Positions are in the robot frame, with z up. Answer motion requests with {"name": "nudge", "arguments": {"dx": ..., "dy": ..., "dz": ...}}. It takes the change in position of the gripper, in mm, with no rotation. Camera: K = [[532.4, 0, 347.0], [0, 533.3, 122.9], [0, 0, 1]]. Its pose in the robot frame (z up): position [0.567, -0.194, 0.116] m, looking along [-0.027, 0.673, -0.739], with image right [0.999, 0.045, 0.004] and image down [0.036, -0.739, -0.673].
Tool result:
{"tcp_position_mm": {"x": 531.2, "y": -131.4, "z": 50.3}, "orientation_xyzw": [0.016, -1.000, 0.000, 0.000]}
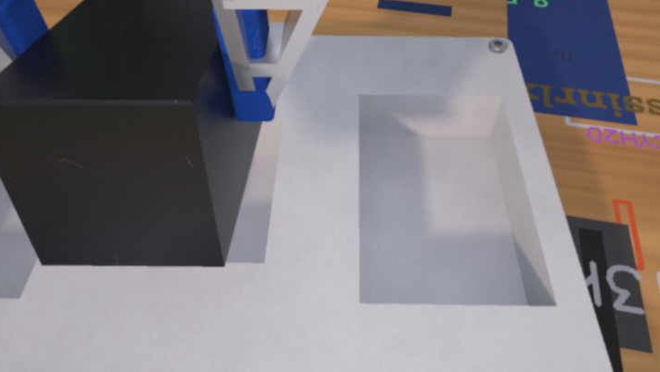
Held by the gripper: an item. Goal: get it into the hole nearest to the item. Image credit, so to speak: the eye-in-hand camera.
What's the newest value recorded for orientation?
[0.016, -1.000, 0.000, 0.000]
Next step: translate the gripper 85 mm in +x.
{"name": "nudge", "arguments": {"dx": 85.0, "dy": 0.0, "dz": 0.0}}
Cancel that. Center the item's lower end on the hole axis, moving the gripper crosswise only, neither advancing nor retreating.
{"name": "nudge", "arguments": {"dx": -1.2, "dy": 19.7, "dz": 0.0}}
